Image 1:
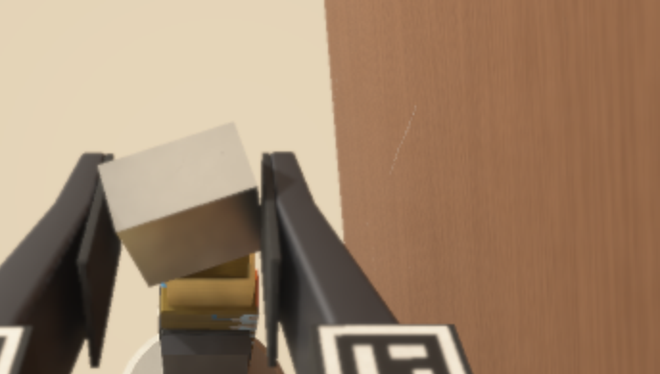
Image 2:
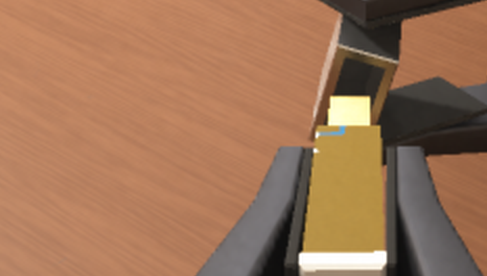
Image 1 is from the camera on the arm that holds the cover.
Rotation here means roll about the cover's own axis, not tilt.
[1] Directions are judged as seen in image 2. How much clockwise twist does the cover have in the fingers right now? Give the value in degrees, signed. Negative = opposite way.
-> 17
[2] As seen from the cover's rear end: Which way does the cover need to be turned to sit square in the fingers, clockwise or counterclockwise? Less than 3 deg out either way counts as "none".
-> clockwise
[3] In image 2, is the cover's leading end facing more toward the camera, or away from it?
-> toward
